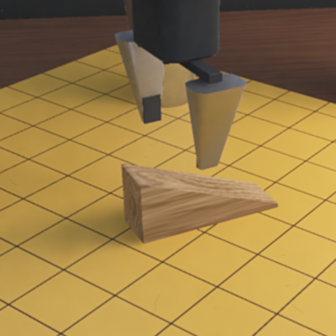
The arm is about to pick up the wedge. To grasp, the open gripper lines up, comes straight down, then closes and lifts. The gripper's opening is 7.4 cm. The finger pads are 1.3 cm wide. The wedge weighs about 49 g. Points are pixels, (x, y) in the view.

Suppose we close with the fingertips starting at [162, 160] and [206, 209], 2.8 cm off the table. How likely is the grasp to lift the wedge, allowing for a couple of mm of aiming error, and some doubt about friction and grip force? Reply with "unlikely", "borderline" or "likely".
likely
